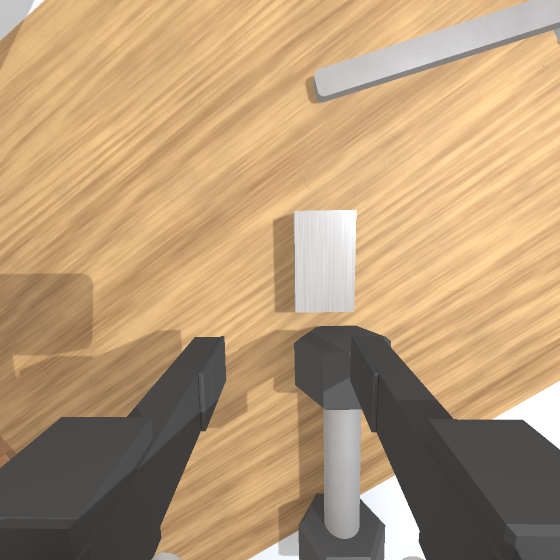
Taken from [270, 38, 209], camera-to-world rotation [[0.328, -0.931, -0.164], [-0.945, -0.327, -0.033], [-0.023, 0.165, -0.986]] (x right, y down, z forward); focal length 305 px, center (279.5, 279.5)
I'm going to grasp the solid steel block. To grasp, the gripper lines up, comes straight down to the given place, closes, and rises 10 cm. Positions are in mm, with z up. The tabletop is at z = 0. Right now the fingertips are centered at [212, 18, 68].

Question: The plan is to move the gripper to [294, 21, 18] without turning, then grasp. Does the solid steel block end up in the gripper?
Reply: Yes
